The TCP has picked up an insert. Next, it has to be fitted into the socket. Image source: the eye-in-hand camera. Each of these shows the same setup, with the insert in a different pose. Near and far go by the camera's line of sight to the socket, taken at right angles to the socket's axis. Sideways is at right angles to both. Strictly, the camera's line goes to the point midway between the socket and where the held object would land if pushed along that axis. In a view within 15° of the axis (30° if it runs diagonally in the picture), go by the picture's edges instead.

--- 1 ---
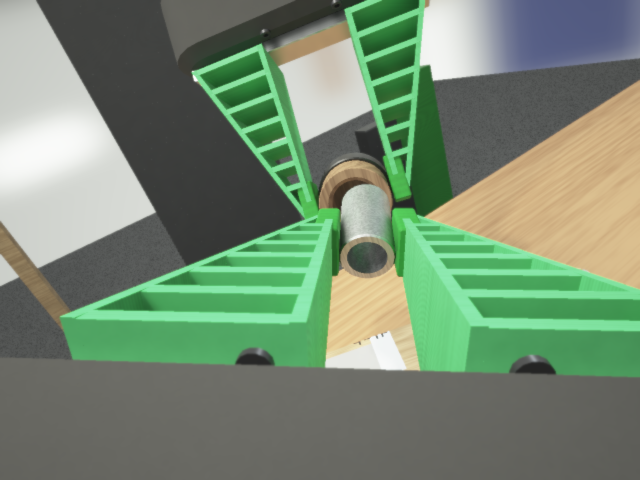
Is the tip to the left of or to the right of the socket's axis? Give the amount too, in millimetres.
4.1 mm right

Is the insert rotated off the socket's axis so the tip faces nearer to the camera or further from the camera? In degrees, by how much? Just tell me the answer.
15° nearer
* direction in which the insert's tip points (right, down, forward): [0.08, -0.59, 0.80]
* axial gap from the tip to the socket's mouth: 26.7 mm

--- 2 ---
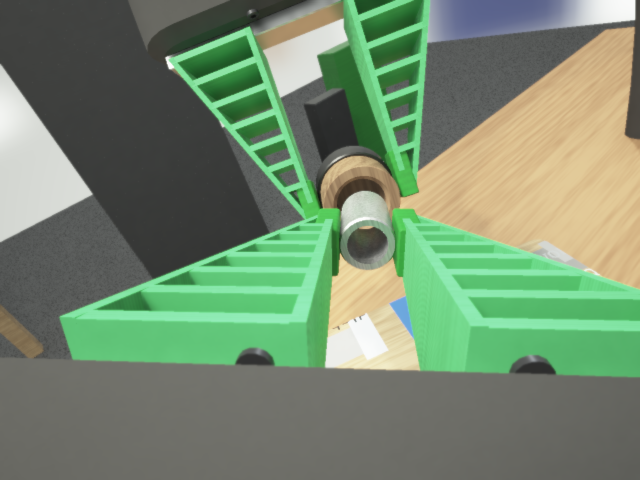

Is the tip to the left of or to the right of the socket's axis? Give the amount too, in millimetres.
0.6 mm left

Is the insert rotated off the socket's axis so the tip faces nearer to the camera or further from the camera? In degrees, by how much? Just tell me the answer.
7° further
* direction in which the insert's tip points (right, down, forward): [0.08, -0.37, 0.93]
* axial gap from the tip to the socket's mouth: 15.5 mm

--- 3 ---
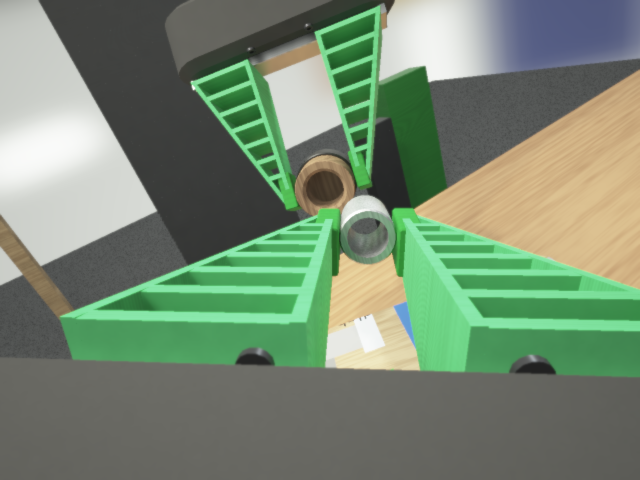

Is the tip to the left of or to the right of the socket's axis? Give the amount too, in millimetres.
19.7 mm right

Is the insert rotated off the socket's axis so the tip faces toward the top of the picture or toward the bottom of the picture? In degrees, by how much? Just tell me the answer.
8° down
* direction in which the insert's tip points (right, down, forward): [0.08, -0.24, 0.97]
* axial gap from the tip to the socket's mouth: 64.5 mm

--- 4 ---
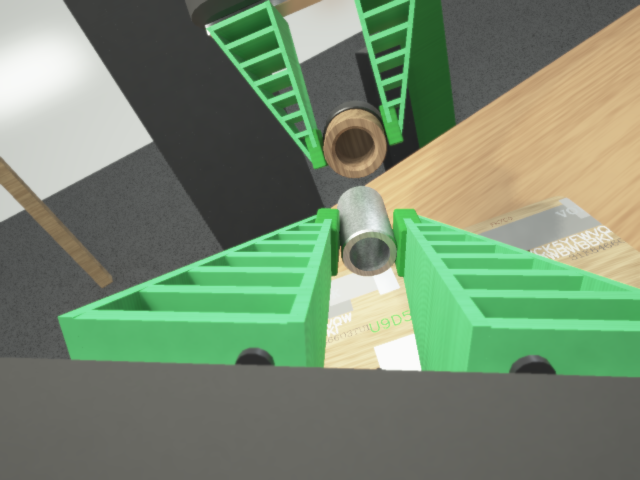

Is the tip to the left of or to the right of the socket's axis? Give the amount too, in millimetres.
1.9 mm right
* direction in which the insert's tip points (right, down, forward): [0.00, -0.53, 0.85]
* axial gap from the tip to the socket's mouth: 66.3 mm

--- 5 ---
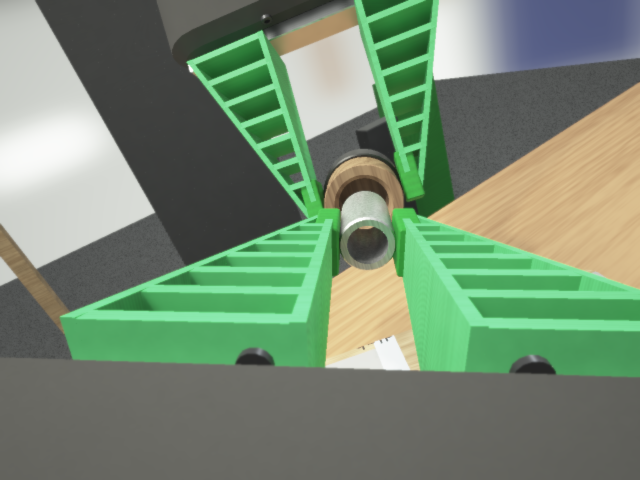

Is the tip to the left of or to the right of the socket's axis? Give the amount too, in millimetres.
0.0 mm

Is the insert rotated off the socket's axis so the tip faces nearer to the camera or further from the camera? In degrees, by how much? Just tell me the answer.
0°
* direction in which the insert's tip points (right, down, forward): [0.08, -0.37, 0.93]
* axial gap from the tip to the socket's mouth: 13.1 mm
